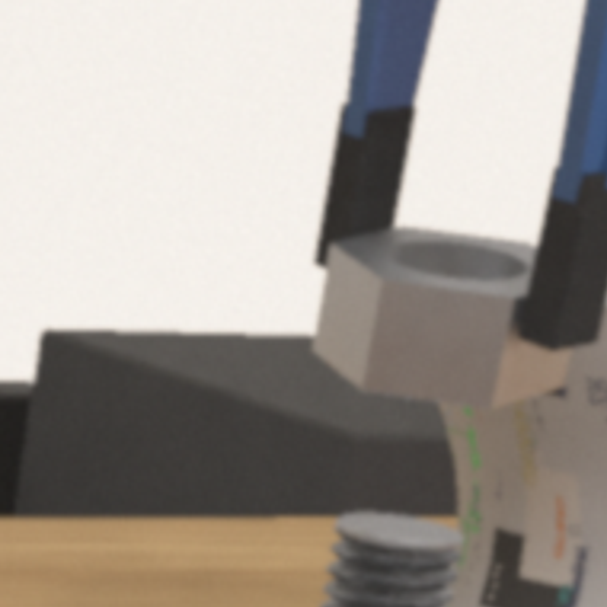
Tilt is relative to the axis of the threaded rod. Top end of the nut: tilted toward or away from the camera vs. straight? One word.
toward
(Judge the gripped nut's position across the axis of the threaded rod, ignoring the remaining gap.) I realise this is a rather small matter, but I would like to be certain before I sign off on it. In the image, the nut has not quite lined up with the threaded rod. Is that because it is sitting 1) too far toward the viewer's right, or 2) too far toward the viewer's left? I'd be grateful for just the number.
1
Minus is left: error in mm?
1.0 mm
